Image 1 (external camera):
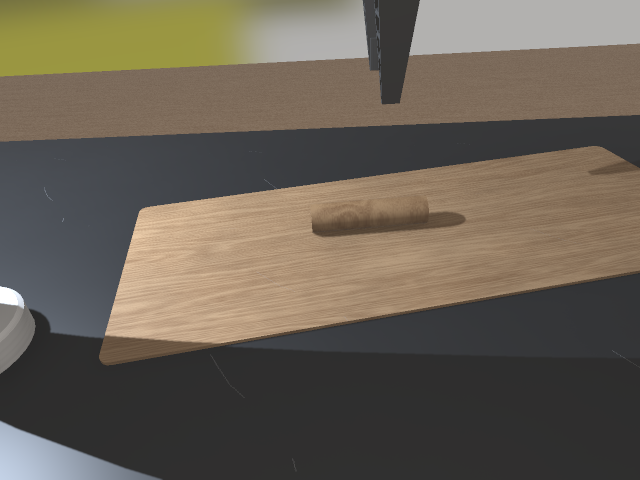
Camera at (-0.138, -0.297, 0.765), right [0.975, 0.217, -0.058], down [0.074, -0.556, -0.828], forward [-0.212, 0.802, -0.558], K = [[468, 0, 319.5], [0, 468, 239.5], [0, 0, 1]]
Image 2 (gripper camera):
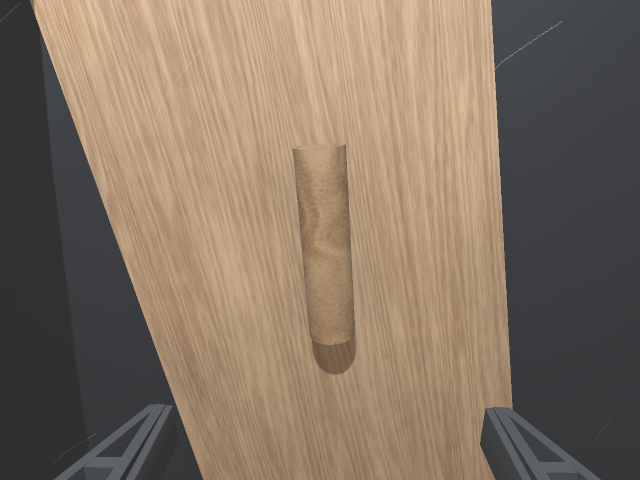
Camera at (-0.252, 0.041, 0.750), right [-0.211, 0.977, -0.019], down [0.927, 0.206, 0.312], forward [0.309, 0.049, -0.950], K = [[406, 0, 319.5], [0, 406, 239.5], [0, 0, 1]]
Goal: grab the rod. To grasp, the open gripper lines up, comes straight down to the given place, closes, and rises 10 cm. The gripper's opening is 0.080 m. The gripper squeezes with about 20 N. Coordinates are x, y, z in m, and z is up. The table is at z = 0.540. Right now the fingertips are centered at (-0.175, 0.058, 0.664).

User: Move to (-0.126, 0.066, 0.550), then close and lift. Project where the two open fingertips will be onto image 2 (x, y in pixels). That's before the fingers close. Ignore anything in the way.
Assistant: (253, 344) and (394, 345)

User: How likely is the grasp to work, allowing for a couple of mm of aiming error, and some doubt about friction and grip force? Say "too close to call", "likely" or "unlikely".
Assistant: unlikely

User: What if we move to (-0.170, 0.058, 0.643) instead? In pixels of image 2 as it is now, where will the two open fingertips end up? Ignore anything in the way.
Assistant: (197, 385) and (453, 387)

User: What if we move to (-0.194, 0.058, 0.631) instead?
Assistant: (218, 300) and (465, 301)

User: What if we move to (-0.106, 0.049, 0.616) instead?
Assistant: (178, 462) and (367, 464)

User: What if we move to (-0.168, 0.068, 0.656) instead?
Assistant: (220, 426) and (500, 429)

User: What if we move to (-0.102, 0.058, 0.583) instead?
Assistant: (218, 417) and (376, 418)
